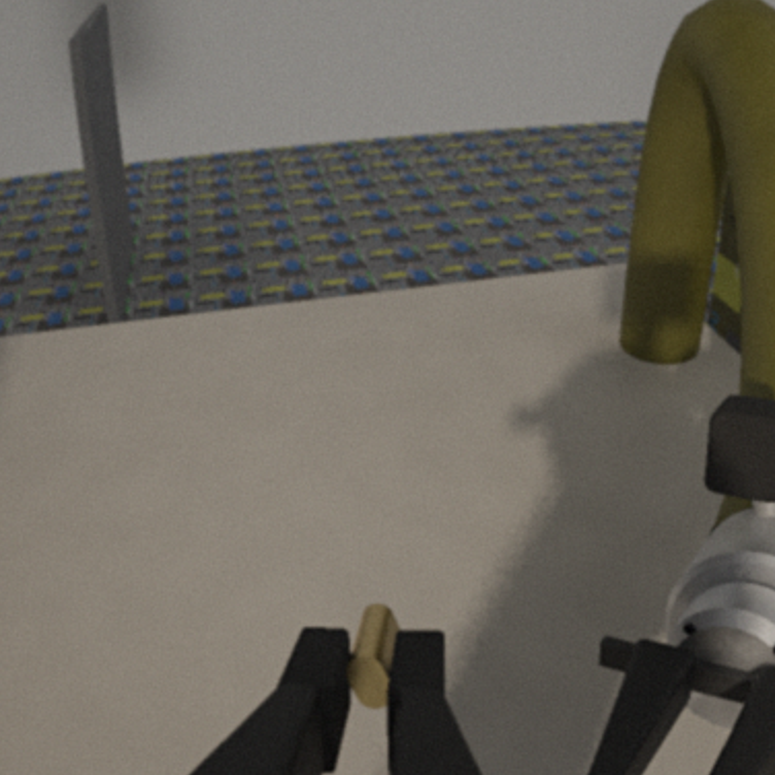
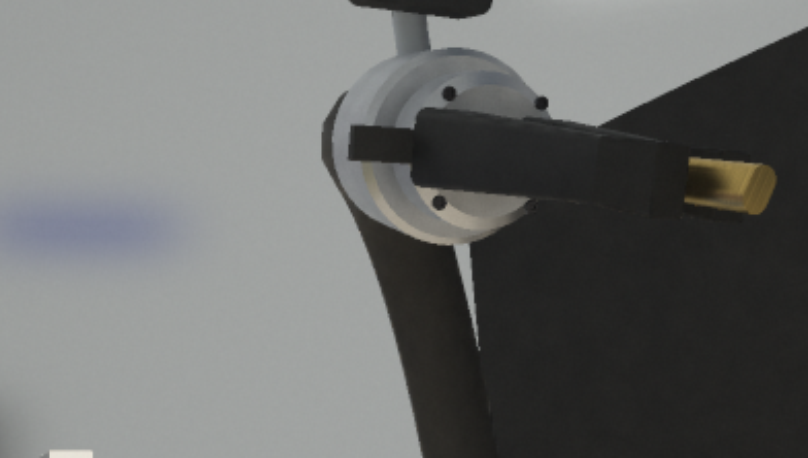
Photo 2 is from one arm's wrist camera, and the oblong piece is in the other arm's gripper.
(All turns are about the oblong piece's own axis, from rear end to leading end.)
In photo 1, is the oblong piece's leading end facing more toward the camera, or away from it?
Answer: away

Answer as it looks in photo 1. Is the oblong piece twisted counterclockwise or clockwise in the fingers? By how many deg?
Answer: counterclockwise, 23 deg
